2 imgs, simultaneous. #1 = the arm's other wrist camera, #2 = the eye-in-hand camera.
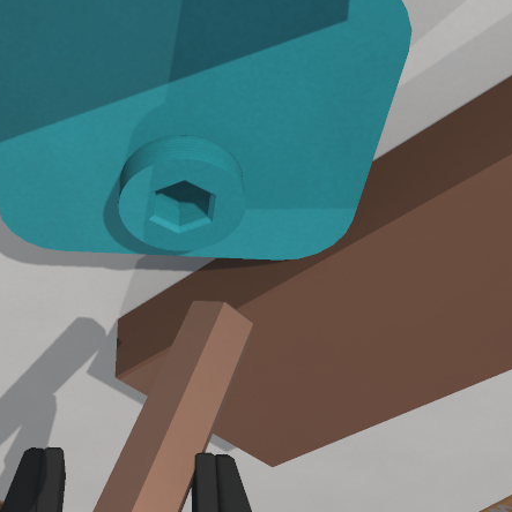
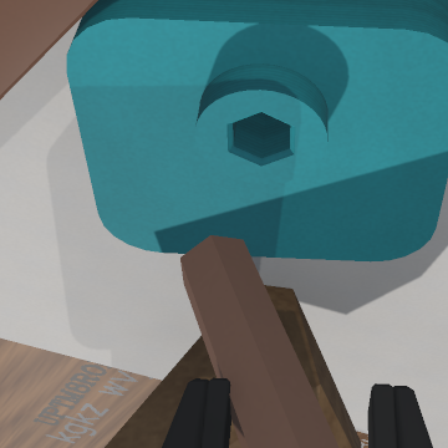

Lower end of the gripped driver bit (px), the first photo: (222, 318)
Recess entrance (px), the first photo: (181, 207)
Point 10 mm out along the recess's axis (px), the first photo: (183, 256)
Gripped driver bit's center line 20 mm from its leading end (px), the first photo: (161, 459)
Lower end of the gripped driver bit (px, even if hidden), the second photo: (212, 258)
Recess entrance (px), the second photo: (261, 139)
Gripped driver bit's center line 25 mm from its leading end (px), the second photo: (282, 433)
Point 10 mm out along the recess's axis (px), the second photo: (256, 192)
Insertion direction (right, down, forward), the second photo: [0.03, -0.66, 0.75]
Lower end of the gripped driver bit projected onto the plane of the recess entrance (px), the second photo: (228, 140)
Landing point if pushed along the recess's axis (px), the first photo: (213, 207)
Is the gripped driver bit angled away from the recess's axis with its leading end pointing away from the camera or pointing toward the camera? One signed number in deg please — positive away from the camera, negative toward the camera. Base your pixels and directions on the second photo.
+9.7
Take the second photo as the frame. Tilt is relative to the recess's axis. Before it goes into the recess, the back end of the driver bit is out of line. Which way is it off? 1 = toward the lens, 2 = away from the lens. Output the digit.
1
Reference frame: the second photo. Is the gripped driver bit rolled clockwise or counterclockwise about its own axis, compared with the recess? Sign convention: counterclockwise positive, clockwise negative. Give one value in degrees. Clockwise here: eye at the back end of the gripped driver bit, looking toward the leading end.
+0.8
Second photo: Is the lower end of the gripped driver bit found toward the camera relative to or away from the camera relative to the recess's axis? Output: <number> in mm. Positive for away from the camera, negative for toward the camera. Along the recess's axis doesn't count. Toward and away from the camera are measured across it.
+0.8
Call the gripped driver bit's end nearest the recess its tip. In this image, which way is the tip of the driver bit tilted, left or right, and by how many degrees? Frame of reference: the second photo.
Left, 22.3 degrees
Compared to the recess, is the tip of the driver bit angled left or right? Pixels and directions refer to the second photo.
Left.
